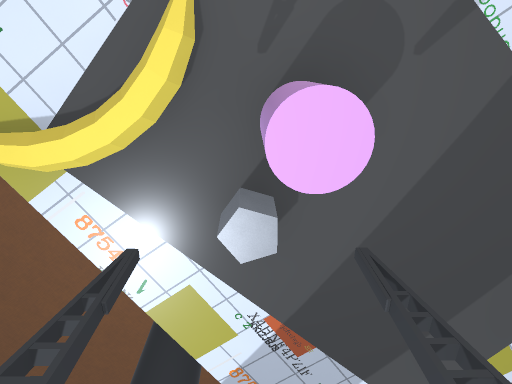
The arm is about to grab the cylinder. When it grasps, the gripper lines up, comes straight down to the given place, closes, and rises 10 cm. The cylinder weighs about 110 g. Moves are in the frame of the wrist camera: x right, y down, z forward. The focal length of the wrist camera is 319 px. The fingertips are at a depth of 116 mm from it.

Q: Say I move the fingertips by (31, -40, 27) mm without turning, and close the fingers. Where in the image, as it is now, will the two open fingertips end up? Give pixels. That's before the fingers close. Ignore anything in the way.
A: (231, 151) and (404, 151)

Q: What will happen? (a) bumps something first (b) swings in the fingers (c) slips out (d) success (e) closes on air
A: e
